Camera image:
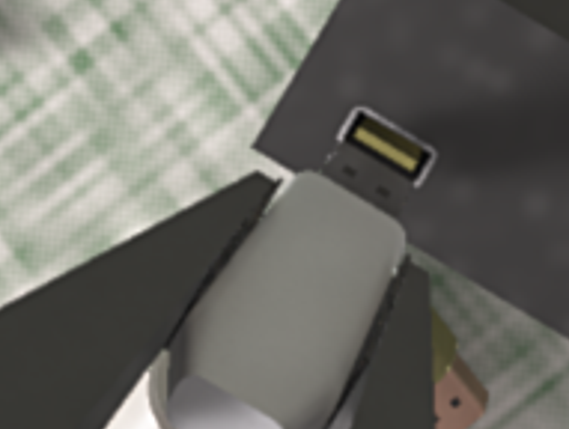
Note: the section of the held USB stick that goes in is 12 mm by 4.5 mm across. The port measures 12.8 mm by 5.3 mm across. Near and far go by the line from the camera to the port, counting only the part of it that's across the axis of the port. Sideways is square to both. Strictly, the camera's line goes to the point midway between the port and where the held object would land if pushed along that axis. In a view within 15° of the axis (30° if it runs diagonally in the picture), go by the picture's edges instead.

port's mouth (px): (387, 146)
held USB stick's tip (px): (370, 174)
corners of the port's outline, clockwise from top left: (359, 108), (434, 153), (415, 184), (340, 139)
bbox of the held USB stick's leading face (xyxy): [325, 138, 414, 210]
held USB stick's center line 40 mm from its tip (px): (245, 388)
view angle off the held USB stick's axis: 30°
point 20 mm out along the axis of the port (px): (342, 225)
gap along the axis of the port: 3.8 mm
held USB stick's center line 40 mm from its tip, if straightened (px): (245, 391)
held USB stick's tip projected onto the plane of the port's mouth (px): (377, 161)
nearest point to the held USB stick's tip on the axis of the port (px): (379, 159)

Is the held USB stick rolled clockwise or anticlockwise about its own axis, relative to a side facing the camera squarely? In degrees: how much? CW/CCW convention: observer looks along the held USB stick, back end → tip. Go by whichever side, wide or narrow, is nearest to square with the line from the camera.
clockwise, 1°

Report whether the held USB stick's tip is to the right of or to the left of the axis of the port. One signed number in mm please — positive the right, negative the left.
-0.1

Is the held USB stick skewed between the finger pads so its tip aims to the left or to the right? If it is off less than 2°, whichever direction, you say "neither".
neither

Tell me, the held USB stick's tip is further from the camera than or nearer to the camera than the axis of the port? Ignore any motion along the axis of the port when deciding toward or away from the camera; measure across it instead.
further

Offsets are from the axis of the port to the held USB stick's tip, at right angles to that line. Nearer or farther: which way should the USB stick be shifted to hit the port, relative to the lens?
Nearer
